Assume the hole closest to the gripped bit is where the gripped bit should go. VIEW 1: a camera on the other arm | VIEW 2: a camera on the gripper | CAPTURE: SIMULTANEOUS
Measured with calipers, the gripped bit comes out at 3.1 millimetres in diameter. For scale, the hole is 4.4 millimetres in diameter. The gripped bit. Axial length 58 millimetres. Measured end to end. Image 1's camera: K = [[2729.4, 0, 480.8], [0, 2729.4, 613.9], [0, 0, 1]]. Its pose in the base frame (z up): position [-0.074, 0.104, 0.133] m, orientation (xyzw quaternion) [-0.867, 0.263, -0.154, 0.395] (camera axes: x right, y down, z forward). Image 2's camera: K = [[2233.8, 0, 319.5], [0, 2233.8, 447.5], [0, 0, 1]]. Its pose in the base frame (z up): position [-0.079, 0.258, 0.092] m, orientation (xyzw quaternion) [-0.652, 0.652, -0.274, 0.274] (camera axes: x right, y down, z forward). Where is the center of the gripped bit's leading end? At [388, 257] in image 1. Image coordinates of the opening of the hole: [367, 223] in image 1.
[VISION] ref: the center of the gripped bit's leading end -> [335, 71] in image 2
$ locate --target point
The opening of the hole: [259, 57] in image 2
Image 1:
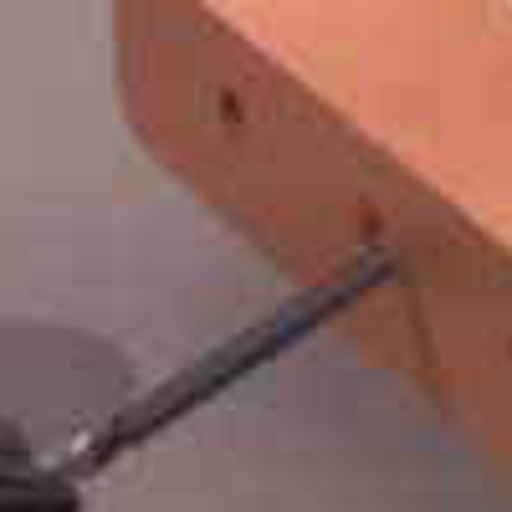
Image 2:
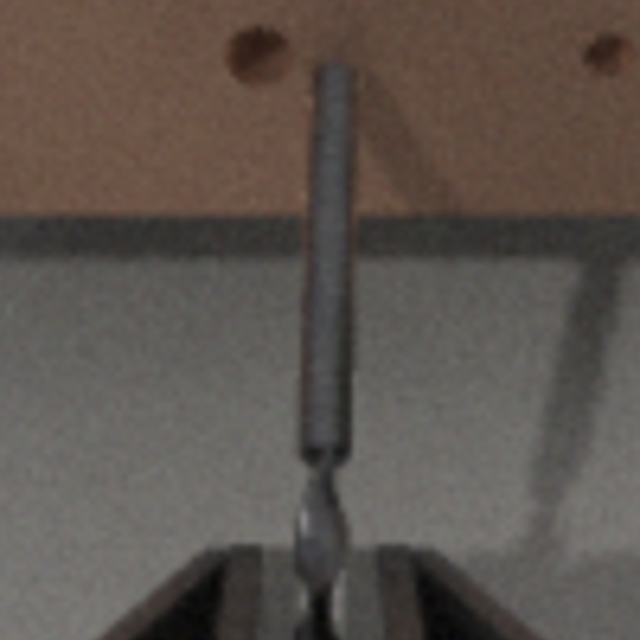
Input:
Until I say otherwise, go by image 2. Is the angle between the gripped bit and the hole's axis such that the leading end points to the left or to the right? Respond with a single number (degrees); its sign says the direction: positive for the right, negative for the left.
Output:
1
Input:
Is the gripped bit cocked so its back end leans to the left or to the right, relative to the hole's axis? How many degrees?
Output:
1 degree left
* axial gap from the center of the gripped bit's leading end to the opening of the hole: 1 mm
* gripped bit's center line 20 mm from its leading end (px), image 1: [184, 392]
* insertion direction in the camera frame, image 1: [0.81, -0.33, 0.47]
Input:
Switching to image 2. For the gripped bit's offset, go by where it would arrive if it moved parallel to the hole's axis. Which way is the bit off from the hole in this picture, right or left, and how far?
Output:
Right, 5 mm
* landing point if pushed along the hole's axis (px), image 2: [335, 62]
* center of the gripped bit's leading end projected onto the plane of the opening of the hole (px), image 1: [398, 253]
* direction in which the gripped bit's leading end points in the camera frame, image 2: [0.03, -0.90, 0.43]
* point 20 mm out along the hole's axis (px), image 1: [154, 291]
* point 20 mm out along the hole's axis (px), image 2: [252, 268]
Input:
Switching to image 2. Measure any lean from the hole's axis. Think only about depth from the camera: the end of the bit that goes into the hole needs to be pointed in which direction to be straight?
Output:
Away from the camera
